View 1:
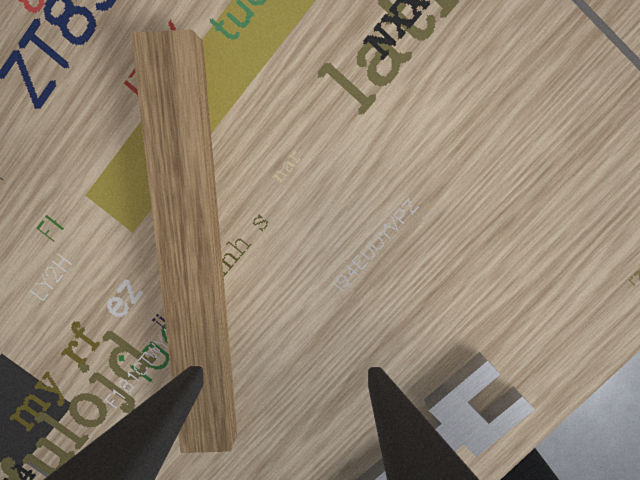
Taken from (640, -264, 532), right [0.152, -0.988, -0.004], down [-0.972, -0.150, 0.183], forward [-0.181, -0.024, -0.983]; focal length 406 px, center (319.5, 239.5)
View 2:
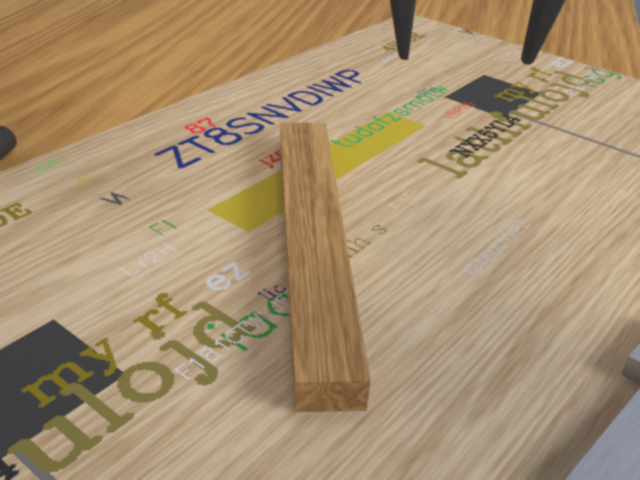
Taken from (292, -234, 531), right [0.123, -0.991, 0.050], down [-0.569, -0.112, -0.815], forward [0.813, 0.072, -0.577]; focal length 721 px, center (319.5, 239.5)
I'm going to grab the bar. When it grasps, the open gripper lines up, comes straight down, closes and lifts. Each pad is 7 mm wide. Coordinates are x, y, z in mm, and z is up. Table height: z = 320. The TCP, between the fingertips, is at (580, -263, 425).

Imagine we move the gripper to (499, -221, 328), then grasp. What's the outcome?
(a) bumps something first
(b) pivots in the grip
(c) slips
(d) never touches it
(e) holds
e

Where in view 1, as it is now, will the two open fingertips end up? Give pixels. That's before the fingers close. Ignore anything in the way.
(162, 408) and (247, 408)
